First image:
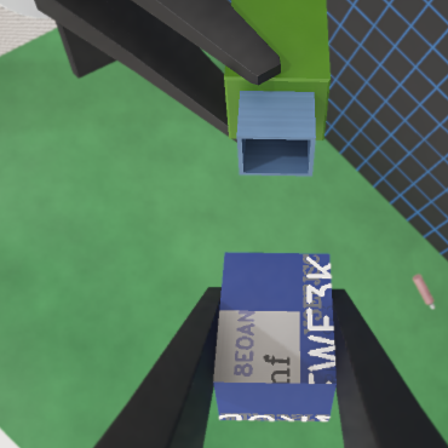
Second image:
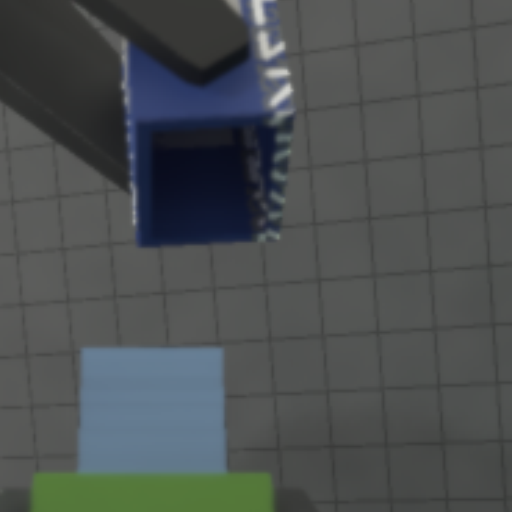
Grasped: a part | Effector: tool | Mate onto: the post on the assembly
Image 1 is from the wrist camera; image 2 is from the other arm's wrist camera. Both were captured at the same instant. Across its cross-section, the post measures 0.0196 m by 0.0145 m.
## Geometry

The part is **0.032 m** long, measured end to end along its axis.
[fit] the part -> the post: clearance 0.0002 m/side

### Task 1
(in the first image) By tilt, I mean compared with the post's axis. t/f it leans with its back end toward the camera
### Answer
true

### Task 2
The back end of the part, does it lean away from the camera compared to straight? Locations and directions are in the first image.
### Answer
No

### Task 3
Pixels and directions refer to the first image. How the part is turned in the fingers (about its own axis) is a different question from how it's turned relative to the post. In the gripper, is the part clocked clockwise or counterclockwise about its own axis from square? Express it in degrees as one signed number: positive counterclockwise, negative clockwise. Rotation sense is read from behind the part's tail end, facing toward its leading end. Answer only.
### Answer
0

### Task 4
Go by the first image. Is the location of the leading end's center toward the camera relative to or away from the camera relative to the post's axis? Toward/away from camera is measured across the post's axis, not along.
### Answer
Away

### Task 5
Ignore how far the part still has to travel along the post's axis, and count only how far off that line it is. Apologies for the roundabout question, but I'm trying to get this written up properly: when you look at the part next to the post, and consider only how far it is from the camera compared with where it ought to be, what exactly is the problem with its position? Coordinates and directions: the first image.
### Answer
It's too far from the camera
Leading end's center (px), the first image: [276, 276]
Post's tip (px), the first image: [276, 156]
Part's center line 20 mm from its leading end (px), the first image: [275, 351]
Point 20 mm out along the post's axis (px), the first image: [274, 219]
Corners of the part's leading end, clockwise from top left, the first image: [224, 251], [329, 253], [323, 298], [229, 296]
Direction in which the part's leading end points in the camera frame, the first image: [0.01, -0.78, 0.62]
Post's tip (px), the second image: [152, 398]
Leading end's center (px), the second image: [211, 184]
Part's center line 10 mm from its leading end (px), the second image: [204, 125]
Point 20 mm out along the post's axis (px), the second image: [152, 254]
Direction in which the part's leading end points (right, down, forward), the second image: [0.07, 0.84, -0.54]
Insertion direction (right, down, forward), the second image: [0.00, 0.84, -0.55]
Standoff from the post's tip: 31.4 mm
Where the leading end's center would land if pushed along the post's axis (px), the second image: [218, 402]
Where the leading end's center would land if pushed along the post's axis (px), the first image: [278, 175]
